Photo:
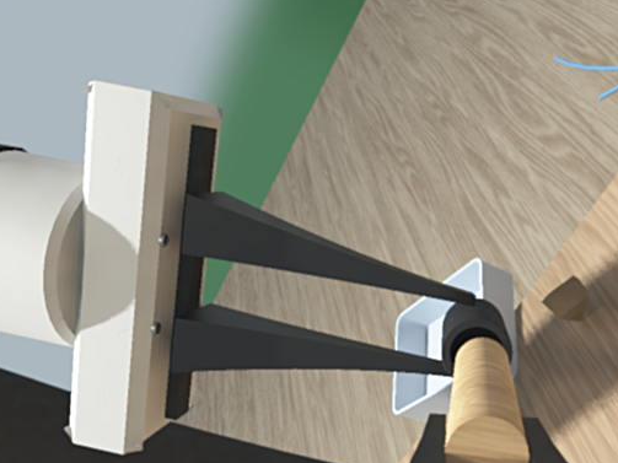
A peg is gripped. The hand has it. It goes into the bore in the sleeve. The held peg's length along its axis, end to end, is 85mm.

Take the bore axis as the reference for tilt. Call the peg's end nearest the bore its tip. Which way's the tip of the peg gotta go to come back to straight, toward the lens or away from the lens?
Toward

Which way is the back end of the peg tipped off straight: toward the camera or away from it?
The back end is tipped toward the camera.

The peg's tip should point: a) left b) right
a

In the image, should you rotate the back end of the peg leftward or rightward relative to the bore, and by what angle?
Rightward, 1.6°

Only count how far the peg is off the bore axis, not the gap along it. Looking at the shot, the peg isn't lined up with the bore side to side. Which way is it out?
Right
